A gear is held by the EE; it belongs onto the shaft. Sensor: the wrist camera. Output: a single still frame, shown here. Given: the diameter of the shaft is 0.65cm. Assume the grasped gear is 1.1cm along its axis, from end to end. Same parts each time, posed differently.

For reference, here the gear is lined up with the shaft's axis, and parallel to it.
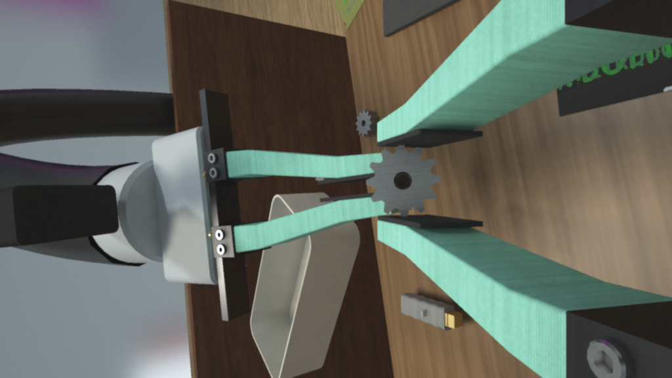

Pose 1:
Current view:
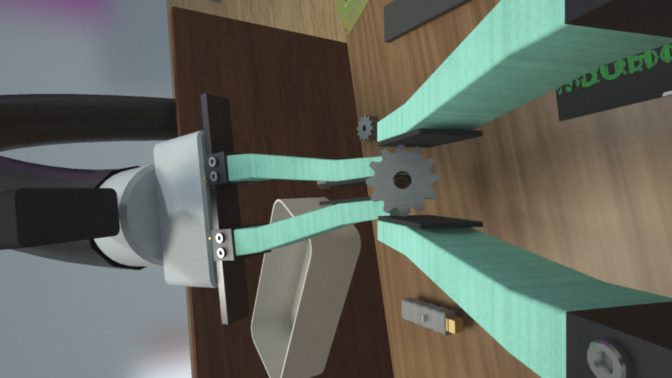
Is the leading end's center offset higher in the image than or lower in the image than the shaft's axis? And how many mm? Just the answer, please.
1.1 mm higher
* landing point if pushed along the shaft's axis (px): (402, 181)

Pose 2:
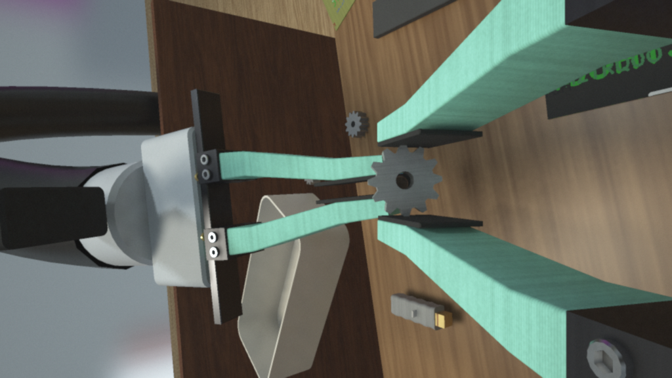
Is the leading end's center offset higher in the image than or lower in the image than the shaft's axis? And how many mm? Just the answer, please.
1.1 mm higher
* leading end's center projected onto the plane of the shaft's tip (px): (401, 181)

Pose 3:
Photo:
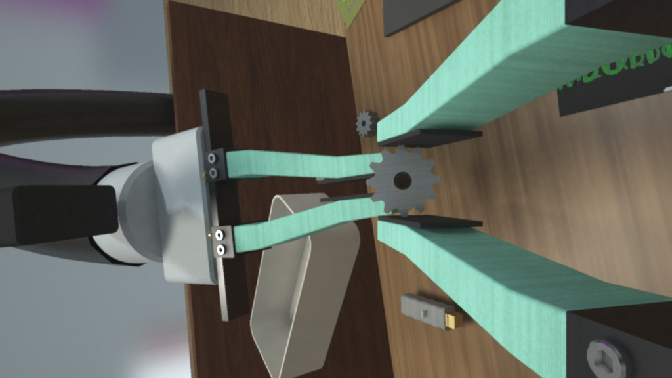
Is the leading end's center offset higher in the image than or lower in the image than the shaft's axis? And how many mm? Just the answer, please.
0.0 mm
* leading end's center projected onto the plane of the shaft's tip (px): (402, 181)

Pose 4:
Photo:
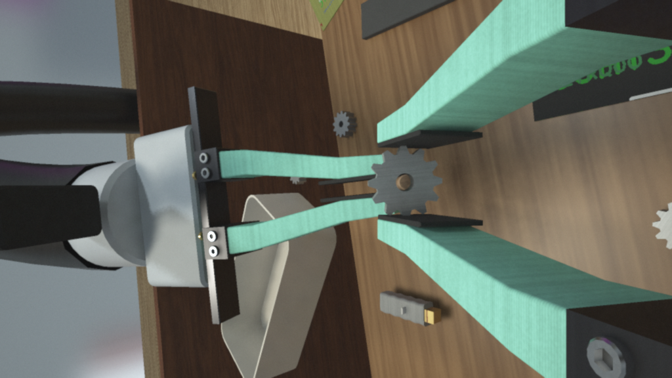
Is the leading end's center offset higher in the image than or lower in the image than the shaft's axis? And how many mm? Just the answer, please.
0.1 mm higher
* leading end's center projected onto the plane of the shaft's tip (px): (400, 182)

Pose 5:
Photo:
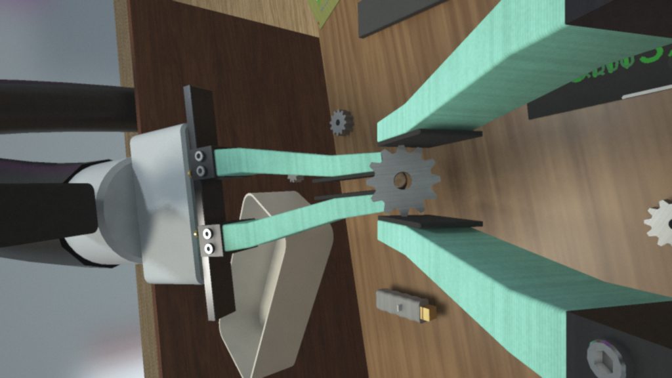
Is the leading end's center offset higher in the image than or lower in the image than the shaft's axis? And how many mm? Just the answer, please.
0.7 mm lower
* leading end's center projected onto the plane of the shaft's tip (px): (401, 181)
